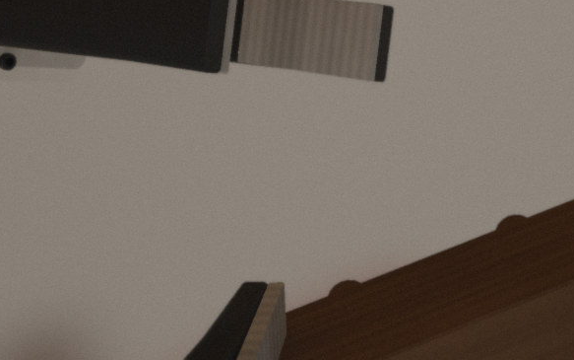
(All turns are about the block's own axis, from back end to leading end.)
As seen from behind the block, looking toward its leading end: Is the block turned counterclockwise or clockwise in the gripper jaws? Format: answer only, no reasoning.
counterclockwise
